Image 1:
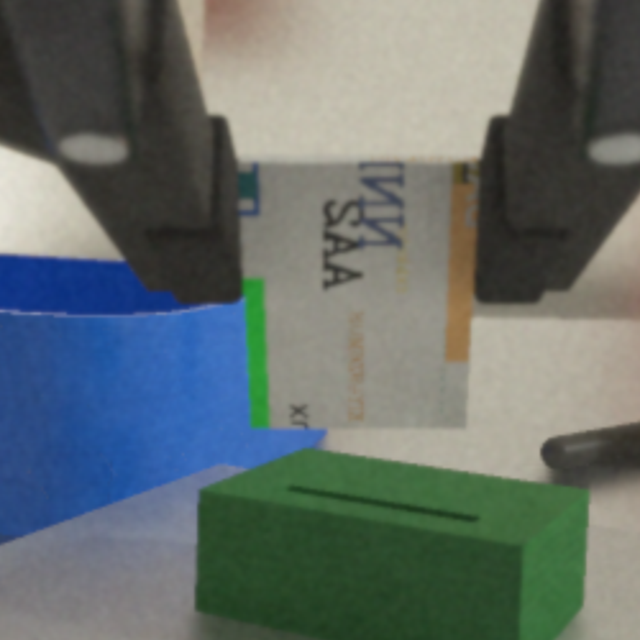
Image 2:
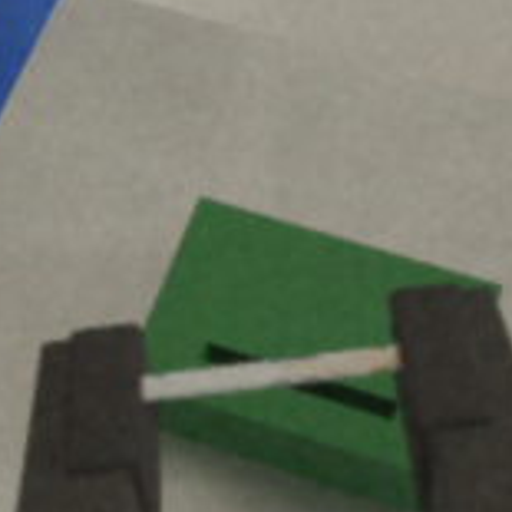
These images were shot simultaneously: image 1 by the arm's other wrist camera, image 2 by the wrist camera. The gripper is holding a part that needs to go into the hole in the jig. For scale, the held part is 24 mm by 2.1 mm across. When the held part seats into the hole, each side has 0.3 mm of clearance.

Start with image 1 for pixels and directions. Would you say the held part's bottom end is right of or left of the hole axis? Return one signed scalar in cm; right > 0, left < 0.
-0.26

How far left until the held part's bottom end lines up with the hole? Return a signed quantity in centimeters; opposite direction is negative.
-0.26

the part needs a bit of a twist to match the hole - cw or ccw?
cw

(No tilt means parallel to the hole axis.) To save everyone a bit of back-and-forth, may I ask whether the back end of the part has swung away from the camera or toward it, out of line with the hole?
Toward

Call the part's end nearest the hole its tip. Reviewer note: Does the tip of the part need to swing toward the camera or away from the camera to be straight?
The tip needs to swing 23° toward the camera.

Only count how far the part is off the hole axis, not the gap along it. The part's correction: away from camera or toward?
Away from the camera.

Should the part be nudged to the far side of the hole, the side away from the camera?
Yes

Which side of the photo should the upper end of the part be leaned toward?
The right.
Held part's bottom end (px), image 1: (358, 424)
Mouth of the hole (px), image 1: (377, 502)
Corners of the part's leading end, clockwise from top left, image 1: (251, 419), (464, 419), (466, 430), (250, 430)
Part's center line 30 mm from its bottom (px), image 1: (358, 177)
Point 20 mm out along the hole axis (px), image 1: (384, 330)
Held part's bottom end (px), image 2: (277, 376)
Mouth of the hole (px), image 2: (298, 380)
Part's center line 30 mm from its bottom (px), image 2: (271, 373)
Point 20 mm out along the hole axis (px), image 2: (295, 307)
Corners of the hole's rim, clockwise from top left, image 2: (206, 341), (399, 401), (392, 420), (198, 359)
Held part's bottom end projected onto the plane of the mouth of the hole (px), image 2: (279, 408)
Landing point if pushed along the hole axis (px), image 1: (354, 510)

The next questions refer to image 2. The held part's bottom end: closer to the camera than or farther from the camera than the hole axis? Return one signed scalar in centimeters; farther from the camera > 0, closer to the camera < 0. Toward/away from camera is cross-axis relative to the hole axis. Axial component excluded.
-0.35

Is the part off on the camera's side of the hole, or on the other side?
the camera's side
